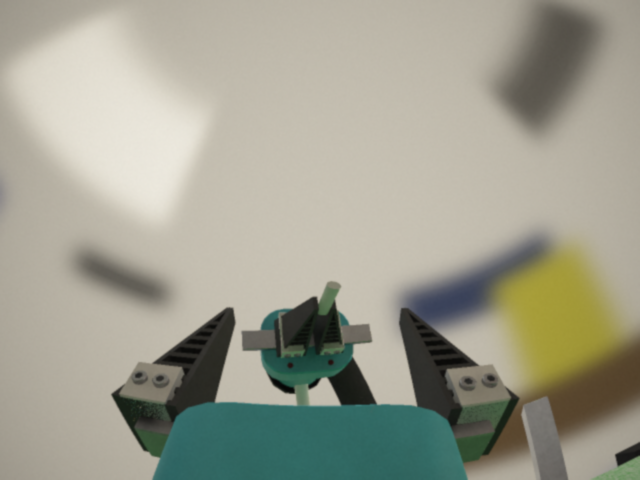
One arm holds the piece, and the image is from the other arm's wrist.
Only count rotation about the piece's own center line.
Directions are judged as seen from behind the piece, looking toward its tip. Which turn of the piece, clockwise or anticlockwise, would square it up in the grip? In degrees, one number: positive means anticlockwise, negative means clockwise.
-15

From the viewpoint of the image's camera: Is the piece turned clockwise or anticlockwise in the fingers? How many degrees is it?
15° clockwise

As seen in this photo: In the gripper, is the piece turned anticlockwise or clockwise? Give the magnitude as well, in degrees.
15° clockwise
